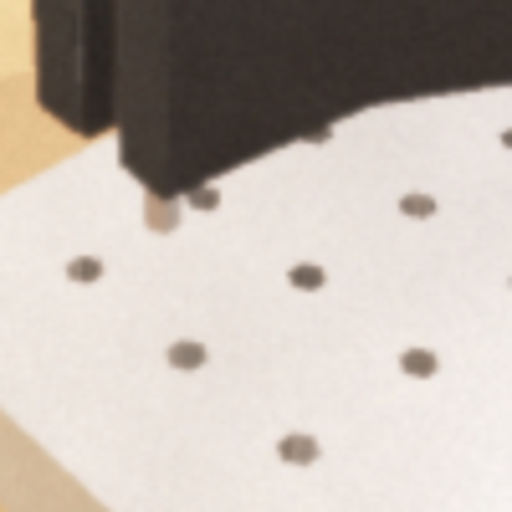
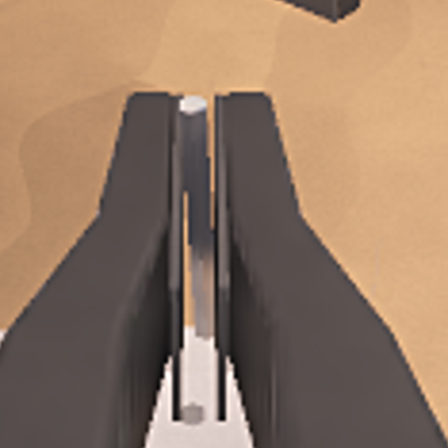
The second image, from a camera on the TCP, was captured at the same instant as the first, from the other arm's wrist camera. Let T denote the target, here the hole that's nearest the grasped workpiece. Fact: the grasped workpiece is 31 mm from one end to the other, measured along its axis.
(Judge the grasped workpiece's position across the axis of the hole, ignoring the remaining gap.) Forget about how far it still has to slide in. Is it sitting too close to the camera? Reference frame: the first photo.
No

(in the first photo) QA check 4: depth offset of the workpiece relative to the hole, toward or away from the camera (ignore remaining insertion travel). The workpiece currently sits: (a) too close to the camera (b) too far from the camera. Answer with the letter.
b

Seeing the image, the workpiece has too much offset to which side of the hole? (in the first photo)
The left
